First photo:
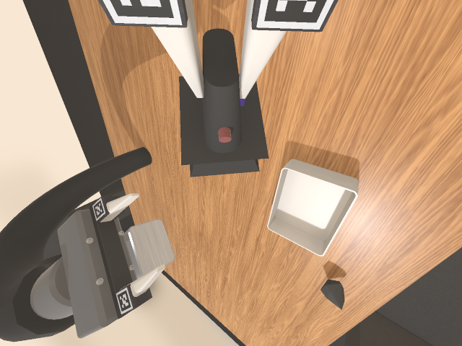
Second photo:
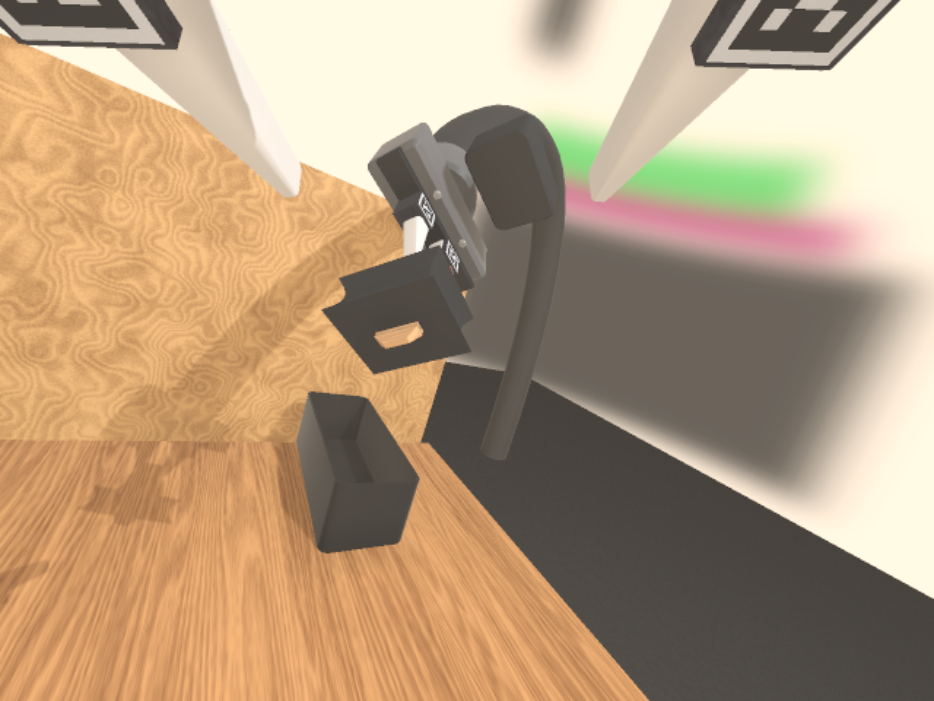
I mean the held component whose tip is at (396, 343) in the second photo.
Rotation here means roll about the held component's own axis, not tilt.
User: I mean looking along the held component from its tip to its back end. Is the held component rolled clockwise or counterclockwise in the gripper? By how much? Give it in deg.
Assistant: 5 deg clockwise
